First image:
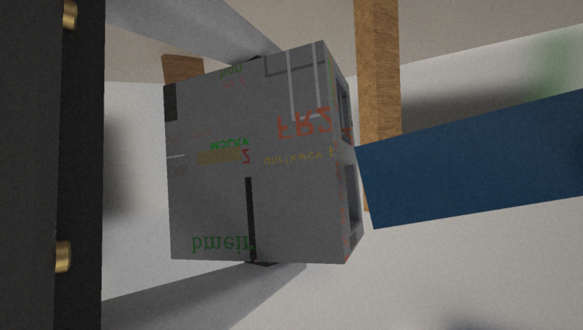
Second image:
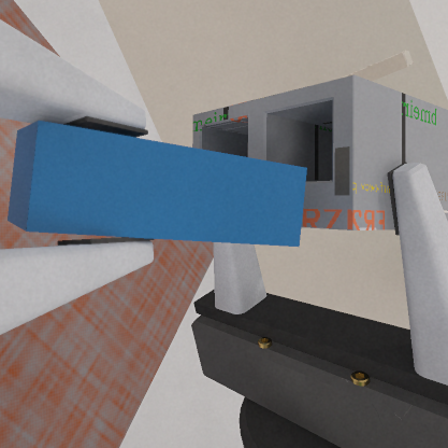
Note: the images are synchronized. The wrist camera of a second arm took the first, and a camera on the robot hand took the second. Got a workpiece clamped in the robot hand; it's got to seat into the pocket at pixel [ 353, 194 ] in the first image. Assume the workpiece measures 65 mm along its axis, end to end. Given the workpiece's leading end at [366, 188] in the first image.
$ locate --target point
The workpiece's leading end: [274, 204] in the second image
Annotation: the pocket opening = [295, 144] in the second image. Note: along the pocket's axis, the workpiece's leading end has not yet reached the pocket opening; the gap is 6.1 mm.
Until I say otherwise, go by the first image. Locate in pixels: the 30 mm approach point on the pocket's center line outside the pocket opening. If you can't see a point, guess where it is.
[461, 186]
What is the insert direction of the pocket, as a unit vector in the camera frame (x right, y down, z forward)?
[-0.92, 0.11, 0.37]
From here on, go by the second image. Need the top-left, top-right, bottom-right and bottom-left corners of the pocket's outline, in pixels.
[265, 113], [331, 99], [330, 180], [264, 183]
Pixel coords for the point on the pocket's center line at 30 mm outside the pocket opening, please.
[214, 130]
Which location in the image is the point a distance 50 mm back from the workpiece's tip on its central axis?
[93, 183]
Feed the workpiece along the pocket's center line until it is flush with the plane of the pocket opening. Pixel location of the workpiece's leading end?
[288, 205]
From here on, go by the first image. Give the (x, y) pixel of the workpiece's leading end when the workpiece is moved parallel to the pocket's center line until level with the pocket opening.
[342, 190]
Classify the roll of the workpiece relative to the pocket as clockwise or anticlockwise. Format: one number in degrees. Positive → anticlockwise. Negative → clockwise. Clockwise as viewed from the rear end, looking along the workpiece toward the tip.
-4
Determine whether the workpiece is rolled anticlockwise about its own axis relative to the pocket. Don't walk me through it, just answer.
No
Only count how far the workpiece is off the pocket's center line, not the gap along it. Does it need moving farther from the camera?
Yes.
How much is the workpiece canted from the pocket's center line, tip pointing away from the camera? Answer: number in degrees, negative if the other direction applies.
-3
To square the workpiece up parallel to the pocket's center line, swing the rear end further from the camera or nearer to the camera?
Nearer
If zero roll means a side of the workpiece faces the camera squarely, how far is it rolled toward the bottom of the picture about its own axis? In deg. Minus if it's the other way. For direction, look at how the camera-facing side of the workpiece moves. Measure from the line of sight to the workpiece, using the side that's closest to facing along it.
-3
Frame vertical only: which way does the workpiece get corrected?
Toward the bottom
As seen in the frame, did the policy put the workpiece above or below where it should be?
Above
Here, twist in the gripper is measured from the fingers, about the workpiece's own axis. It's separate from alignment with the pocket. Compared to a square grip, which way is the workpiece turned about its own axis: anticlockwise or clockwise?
Clockwise
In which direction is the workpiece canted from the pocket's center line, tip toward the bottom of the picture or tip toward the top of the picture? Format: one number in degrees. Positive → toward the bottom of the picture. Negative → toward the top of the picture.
+8
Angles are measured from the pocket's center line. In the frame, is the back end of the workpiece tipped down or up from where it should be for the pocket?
up
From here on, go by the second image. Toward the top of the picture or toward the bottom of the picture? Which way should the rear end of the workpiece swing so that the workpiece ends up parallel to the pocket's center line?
Down
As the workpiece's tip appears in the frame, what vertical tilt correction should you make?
Tip tilted up
